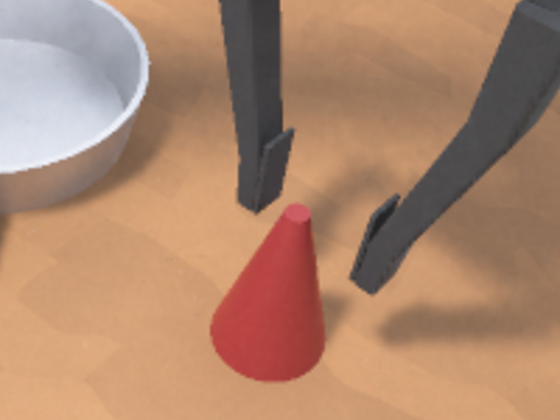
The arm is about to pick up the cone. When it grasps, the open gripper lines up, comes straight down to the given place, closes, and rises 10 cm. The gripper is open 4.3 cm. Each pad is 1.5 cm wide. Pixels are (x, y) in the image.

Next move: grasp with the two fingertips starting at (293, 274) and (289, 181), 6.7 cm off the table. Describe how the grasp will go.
It's held firmly, and lifts cleanly.
